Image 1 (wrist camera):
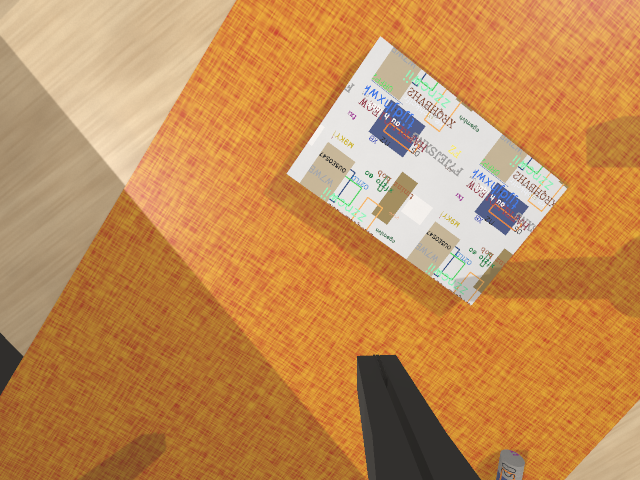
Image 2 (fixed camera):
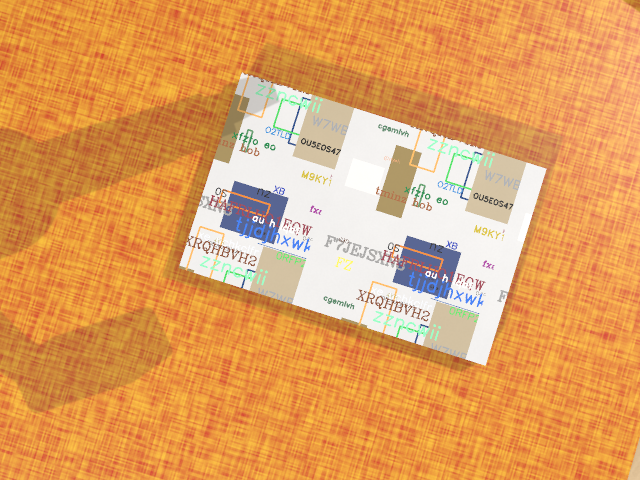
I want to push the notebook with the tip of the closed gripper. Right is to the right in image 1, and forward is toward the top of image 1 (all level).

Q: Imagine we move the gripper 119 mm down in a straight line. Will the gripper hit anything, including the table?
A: Yes.
